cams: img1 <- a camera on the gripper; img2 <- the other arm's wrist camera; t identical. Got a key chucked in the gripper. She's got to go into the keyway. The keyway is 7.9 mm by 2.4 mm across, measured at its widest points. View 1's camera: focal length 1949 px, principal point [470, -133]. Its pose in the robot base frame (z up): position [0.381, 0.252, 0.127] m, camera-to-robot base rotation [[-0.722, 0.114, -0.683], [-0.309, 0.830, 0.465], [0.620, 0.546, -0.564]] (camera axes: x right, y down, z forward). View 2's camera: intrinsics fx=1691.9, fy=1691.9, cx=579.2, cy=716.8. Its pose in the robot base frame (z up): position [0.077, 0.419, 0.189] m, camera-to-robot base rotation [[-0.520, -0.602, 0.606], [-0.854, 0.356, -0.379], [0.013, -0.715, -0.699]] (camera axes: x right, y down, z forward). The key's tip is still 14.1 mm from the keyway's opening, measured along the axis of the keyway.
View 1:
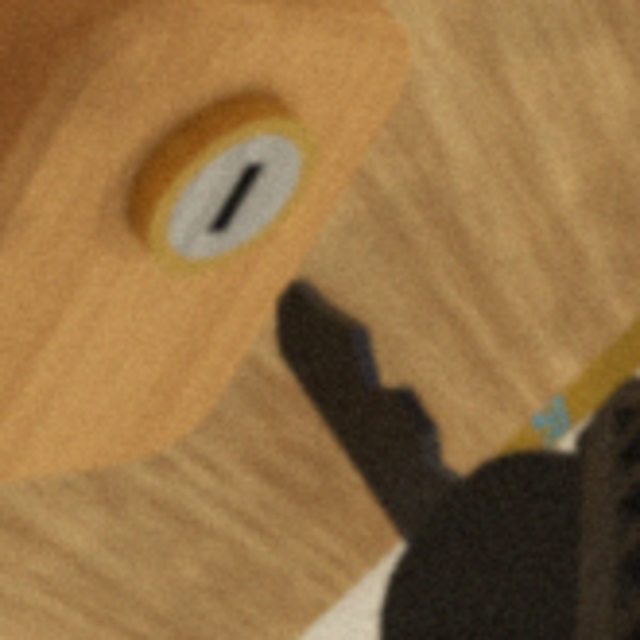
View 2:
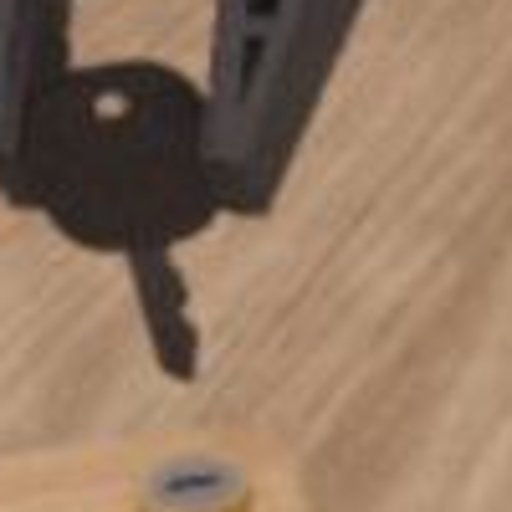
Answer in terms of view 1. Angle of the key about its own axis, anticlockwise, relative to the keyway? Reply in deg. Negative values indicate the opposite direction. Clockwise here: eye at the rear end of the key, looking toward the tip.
-1.1

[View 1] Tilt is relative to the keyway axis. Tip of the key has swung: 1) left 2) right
2

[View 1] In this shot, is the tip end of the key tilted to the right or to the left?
It's tilted to the right.

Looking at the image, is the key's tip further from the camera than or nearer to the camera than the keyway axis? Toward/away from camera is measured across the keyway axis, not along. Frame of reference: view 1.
Nearer

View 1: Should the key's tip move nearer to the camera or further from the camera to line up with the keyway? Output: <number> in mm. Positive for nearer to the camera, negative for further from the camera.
-6.4

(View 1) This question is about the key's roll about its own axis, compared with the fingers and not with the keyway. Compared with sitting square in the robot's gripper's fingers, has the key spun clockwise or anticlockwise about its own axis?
Anticlockwise

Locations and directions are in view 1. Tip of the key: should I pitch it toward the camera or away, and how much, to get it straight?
Away, 1.9°

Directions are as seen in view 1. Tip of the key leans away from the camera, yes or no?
No
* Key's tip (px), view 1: [291, 290]
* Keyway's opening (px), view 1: [235, 197]
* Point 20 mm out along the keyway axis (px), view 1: [372, 356]
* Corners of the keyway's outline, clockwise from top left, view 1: [246, 161], [266, 161], [224, 232], [204, 233]
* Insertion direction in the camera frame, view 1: [-0.62, -0.55, 0.56]
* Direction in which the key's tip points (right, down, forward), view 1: [-0.56, -0.62, 0.55]
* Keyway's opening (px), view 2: [192, 482]
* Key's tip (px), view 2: [189, 378]
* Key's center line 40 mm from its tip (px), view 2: [115, 119]
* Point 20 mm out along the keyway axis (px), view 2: [172, 368]
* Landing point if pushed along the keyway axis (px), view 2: [203, 456]
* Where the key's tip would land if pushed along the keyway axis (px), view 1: [196, 177]

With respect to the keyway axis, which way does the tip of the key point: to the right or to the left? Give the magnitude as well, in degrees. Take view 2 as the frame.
Right, 5.3 degrees

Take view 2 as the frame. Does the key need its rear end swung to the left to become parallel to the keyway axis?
No
